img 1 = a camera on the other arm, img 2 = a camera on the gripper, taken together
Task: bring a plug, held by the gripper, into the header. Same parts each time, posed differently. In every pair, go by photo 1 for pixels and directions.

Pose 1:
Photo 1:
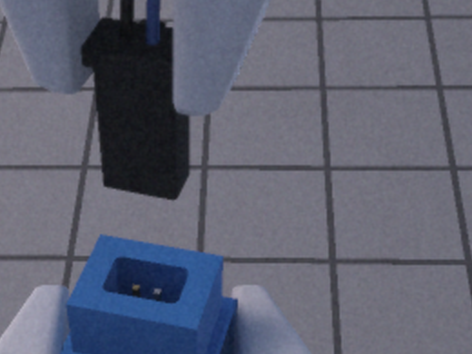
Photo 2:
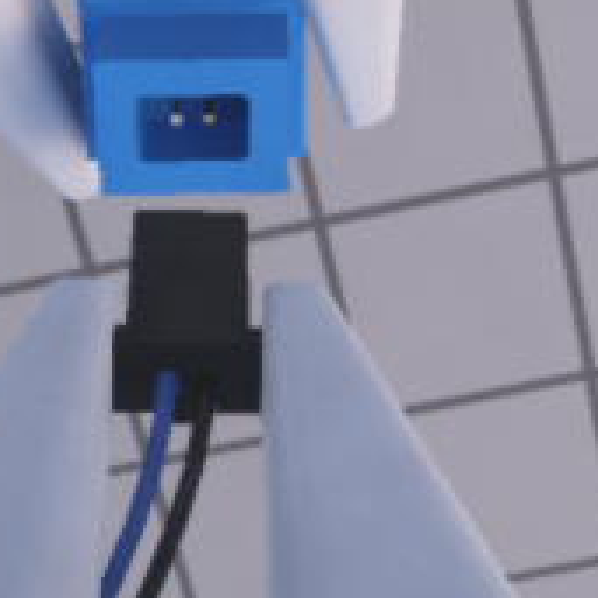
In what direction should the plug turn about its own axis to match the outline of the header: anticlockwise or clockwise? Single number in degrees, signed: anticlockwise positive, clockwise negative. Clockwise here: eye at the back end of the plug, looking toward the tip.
2
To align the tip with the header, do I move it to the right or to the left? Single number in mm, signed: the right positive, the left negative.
-0.7
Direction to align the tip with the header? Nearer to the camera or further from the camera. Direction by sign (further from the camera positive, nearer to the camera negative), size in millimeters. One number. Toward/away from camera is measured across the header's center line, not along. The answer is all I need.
-1.7
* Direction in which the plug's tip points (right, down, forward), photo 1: [0.04, 0.73, 0.69]

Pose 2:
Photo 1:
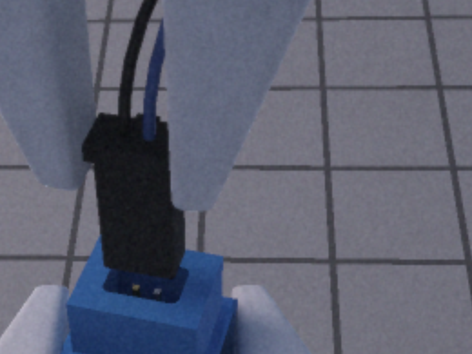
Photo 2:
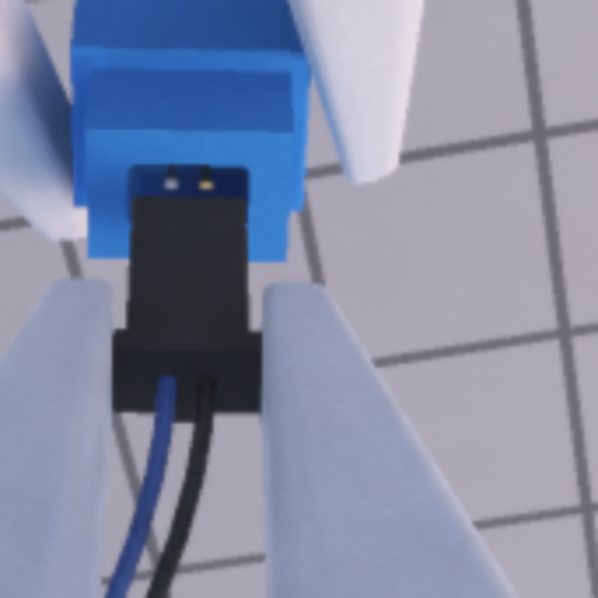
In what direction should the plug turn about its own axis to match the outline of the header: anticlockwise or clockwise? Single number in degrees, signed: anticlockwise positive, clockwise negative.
0
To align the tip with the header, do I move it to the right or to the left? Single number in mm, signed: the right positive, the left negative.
0.0
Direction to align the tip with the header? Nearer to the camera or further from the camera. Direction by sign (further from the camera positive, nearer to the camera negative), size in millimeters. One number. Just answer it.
-0.1
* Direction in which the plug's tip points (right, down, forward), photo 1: [0.04, 0.72, 0.69]

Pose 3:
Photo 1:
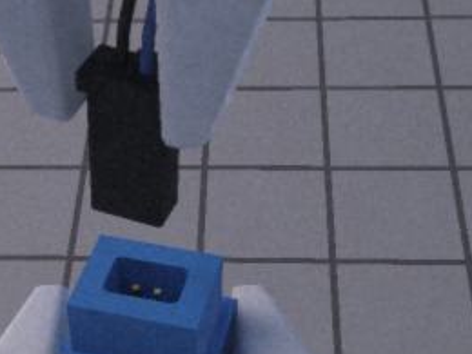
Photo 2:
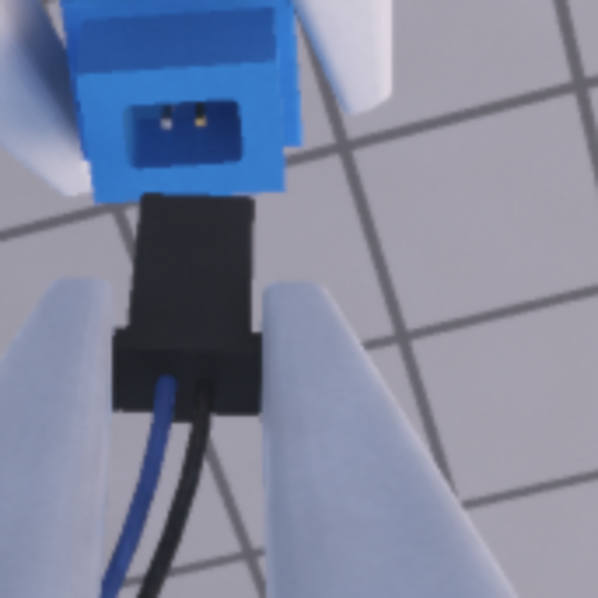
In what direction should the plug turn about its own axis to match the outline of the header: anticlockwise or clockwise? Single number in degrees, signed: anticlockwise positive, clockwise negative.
6
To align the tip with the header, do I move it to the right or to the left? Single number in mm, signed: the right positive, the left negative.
0.7
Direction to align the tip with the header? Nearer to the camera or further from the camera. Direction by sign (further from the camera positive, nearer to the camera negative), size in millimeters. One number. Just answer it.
-1.0
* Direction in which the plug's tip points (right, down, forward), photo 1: [-0.01, 0.74, 0.67]

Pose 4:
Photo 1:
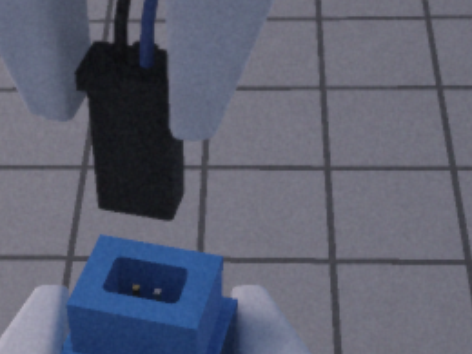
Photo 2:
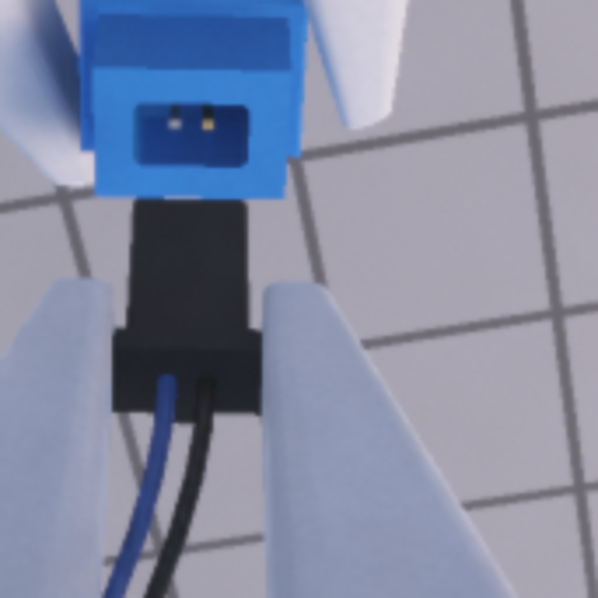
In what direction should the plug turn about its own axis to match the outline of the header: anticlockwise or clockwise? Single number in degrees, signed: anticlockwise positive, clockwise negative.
0
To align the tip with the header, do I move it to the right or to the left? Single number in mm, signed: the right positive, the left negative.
0.0
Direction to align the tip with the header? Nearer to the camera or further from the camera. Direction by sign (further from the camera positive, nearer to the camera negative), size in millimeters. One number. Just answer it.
0.0
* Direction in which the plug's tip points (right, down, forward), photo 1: [0.04, 0.73, 0.69]

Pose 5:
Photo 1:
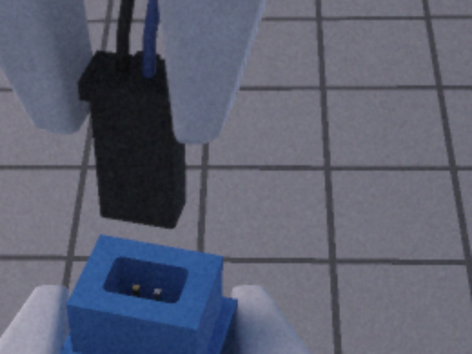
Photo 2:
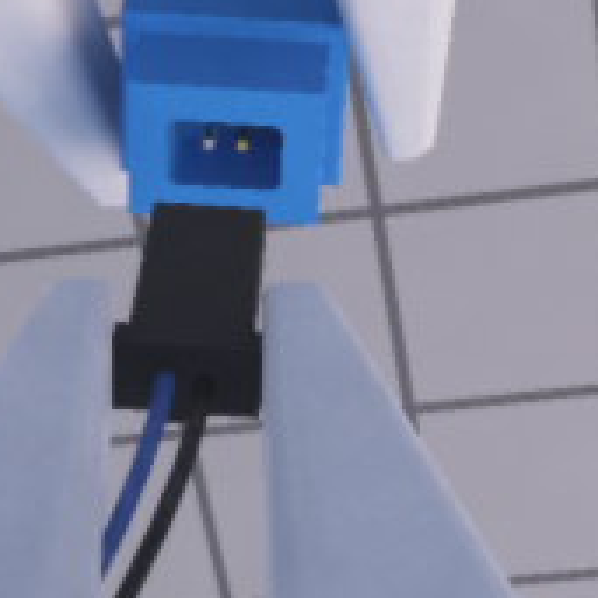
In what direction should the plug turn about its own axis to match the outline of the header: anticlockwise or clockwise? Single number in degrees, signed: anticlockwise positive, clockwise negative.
0
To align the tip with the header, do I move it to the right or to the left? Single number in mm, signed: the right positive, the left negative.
-0.2
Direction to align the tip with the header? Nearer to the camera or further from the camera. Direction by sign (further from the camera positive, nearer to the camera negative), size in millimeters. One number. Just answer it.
0.1
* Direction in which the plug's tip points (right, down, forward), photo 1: [0.04, 0.73, 0.69]

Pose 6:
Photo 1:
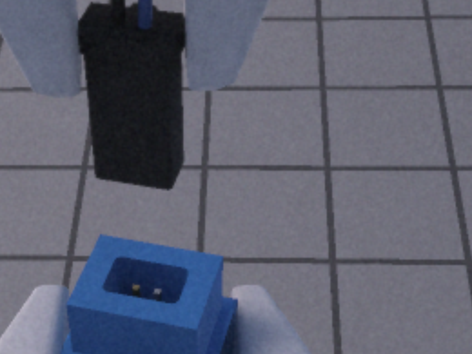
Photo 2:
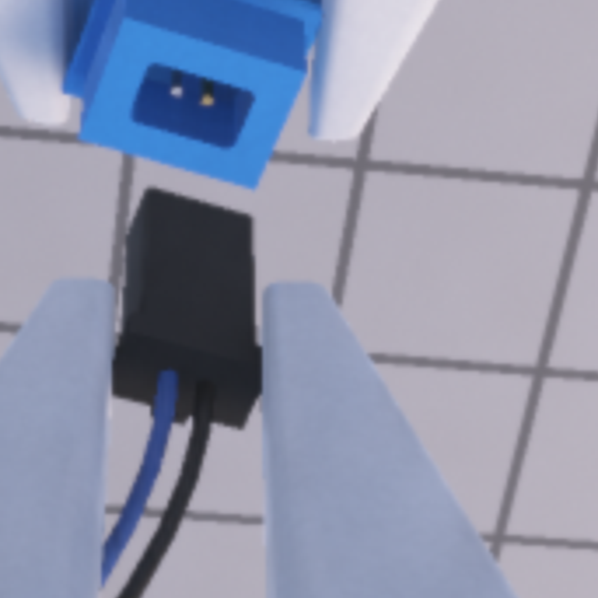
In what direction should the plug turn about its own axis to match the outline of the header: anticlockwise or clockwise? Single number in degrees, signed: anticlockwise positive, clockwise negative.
0
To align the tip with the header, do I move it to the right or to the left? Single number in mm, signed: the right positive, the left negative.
0.0
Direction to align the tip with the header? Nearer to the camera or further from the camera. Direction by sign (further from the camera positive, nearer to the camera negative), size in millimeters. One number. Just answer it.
0.1
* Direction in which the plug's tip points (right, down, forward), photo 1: [0.04, 0.73, 0.69]
